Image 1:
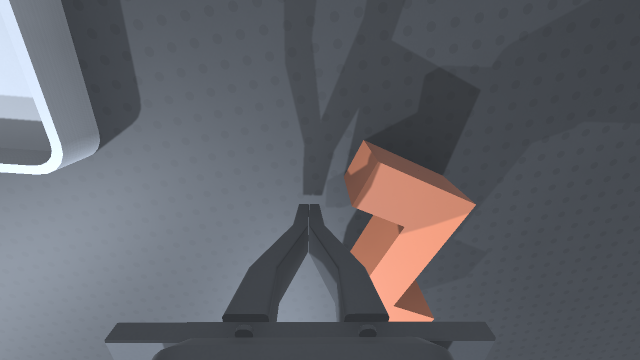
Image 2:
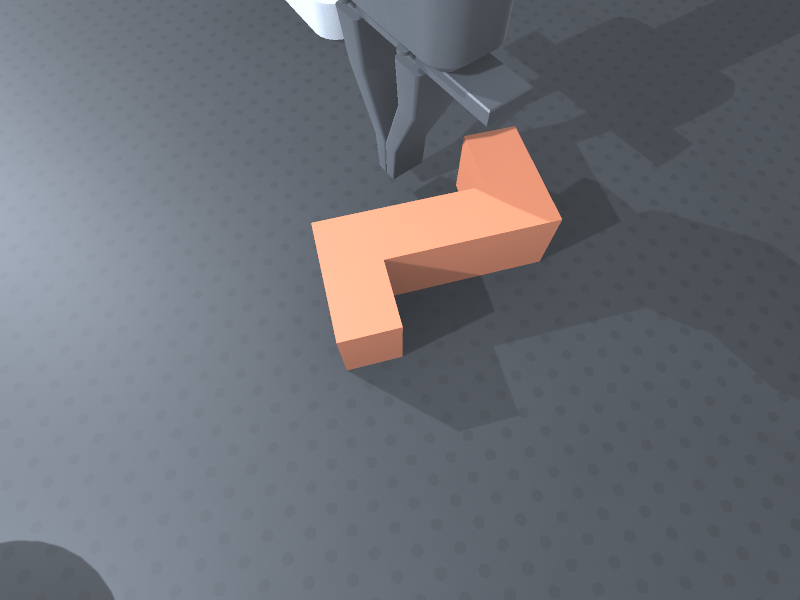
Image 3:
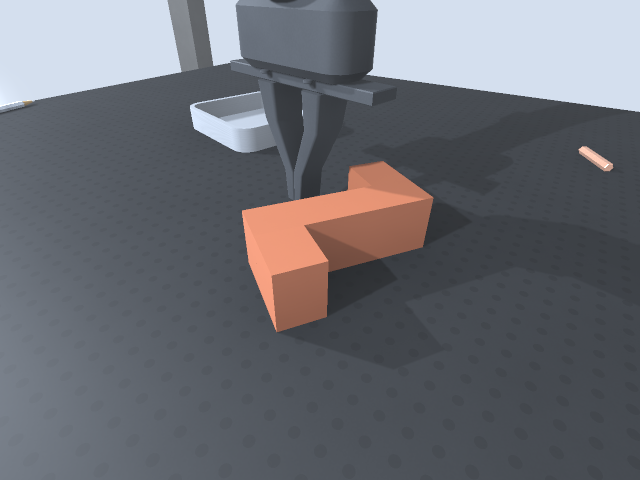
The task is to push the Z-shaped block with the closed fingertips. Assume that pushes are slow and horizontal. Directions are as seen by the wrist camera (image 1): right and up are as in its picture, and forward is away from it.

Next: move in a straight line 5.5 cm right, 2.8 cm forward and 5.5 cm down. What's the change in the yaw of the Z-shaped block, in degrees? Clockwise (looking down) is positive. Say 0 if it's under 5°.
-35

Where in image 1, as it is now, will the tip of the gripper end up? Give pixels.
(392, 293)

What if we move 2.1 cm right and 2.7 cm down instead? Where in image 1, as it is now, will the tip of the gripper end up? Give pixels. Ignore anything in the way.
(345, 265)

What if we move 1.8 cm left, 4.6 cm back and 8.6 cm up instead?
(256, 8)

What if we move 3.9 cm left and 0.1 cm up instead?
(240, 216)
